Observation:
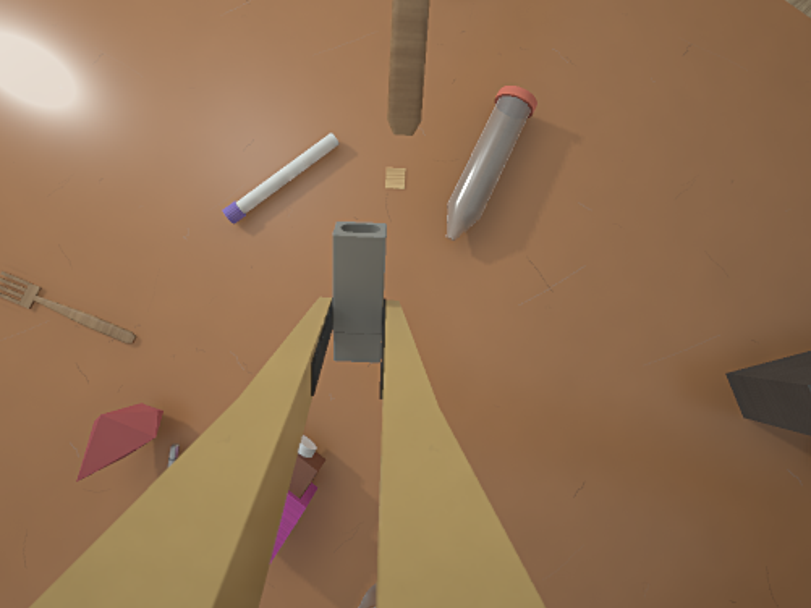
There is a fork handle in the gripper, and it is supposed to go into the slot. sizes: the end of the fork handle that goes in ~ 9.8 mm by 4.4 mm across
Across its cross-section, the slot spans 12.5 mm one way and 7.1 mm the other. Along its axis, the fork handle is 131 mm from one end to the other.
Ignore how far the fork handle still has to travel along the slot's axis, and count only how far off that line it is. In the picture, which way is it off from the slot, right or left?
right
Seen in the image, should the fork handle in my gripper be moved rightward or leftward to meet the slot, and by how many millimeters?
Leftward, 12 mm
